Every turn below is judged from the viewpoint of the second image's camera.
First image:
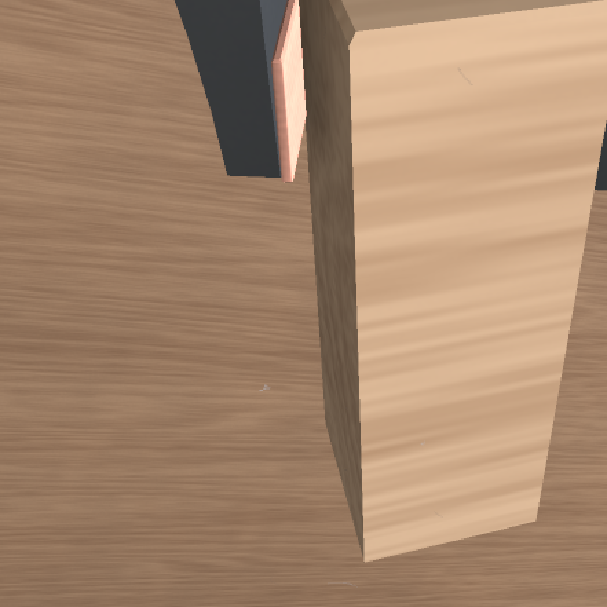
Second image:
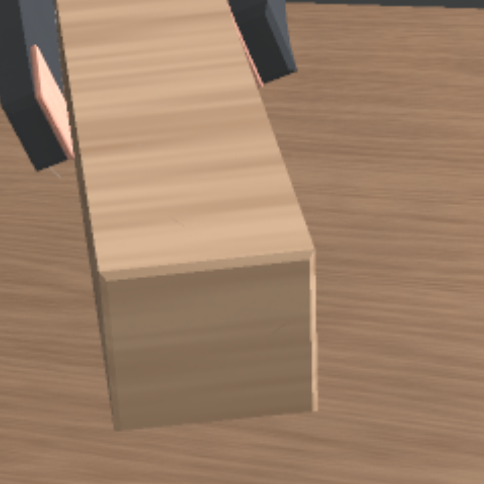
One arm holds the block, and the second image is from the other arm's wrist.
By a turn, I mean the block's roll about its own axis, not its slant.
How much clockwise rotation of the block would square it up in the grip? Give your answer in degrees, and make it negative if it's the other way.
-18
